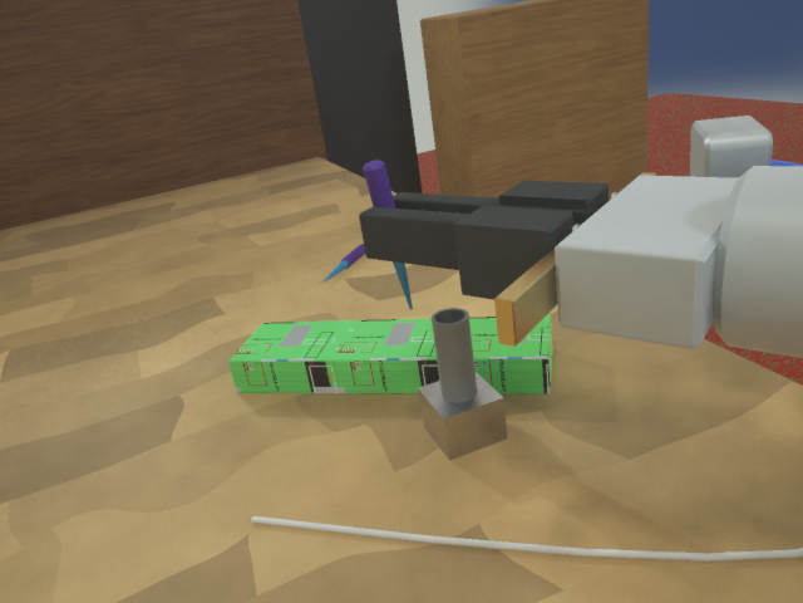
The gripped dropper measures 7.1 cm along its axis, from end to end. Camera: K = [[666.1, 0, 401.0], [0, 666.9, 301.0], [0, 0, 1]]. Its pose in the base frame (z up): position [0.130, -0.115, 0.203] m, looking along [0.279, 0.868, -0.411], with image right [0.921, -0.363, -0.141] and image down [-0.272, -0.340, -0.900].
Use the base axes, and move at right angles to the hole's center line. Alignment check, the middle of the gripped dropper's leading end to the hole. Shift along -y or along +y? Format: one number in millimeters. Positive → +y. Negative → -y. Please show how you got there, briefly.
Move right ≈ 16.9 mm, along [0.94, -0.35, 0.00]
Move to the far side ≈ -3.5 mm, along [0.35, 0.94, 0.00]
y: 16.9 × -0.35 + -3.5 × 0.94 = -9.2 mm
Answer: -9.2
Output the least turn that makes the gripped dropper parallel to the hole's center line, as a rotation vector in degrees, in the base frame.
[-5, 7, 0]
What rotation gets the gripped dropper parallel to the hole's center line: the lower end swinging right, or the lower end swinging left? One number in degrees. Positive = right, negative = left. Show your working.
Lower end at (411, 308)
50 mm back along its center line: (385, 210)
If it were straight, that would be at (395, 202)
The difference has a component of 10.5 px left
At about 2.38 px/mm, that's 10.5 / 2.38 = 4.4 mm
Its back end leans asin(4.4 / 50) = 5° that way, so its lower end points right
Answer: -5
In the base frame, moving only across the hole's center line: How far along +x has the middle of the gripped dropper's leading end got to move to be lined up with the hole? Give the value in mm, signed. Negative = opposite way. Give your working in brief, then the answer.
Move right ≈ 16.9 mm, along [0.94, -0.35, 0.00]
Move to the far side ≈ -3.5 mm, along [0.35, 0.94, 0.00]
x: 16.9 × 0.94 + -3.5 × 0.35 = 14.7 mm
Answer: 14.7
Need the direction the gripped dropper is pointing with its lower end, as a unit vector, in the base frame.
[0.13, 0.09, -0.99]
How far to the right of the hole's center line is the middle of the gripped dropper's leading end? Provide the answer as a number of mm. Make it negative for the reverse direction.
-16.9
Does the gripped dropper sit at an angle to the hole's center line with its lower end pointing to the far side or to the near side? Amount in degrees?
7 degrees to the far side
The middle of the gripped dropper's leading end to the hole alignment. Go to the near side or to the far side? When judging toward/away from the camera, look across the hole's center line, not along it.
Near side
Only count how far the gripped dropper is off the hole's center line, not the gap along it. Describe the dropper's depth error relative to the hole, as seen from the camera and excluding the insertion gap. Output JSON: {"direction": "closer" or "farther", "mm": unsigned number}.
{"direction": "farther", "mm": 3.5}
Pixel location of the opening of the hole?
(449, 316)
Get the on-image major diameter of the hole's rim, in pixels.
31
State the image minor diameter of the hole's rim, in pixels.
14
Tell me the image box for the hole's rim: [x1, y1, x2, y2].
[434, 309, 465, 323]
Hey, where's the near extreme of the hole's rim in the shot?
(451, 323)
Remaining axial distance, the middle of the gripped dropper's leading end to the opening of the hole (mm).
4.7 mm
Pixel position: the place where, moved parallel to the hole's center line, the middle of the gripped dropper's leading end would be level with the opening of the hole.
(412, 318)
